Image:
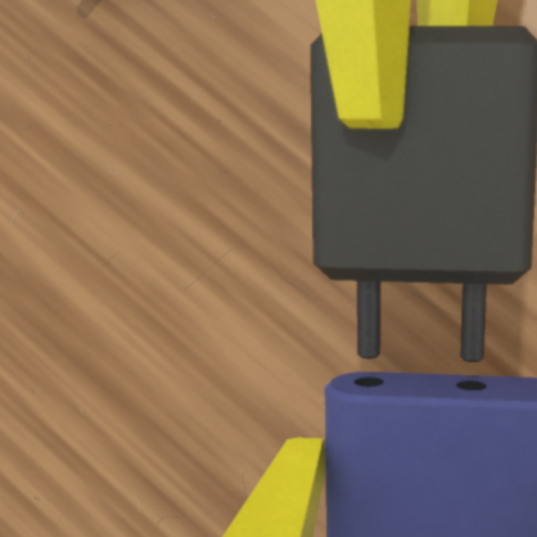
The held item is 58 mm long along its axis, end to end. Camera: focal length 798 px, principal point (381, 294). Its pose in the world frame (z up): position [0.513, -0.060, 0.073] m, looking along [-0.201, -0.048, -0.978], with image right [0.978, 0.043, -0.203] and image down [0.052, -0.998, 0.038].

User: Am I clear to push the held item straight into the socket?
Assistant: Yes. It's lined up and straight, so slide it straight in.
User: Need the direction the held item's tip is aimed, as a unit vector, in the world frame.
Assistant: [0.00, -0.98, -0.18]
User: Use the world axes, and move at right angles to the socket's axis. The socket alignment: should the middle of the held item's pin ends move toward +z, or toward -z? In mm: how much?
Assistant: 0.1 mm -z
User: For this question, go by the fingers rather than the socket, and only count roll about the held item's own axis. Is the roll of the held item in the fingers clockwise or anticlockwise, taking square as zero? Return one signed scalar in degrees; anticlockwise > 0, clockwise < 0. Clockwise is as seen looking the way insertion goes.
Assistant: 26
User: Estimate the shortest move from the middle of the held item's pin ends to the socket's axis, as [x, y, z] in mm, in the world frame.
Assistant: [0.0, 0.0, -0.1]
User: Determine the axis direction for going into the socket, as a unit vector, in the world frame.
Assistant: [0.00, -0.98, -0.18]
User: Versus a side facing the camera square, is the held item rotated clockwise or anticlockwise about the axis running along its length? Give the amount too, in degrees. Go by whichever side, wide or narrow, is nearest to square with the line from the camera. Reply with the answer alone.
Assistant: 2 degrees clockwise
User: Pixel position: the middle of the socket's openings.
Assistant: (419, 383)
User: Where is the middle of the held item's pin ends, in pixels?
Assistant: (420, 357)
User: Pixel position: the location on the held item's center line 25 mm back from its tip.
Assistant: (422, 222)
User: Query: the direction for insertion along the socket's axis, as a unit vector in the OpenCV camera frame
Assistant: [-0.01, 0.97, 0.23]
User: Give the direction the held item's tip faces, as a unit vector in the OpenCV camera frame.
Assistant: [-0.01, 0.97, 0.23]
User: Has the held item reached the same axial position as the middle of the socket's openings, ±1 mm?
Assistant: no
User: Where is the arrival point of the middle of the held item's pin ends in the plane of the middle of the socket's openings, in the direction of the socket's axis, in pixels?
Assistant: (419, 383)
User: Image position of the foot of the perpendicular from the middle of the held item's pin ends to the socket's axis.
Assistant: (420, 357)
